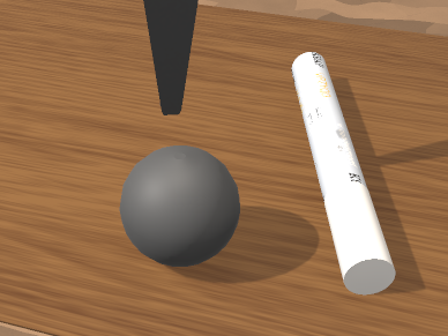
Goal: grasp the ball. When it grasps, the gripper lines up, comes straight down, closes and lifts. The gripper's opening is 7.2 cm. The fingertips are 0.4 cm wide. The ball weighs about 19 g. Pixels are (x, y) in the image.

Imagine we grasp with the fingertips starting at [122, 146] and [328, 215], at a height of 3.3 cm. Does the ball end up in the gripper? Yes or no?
No
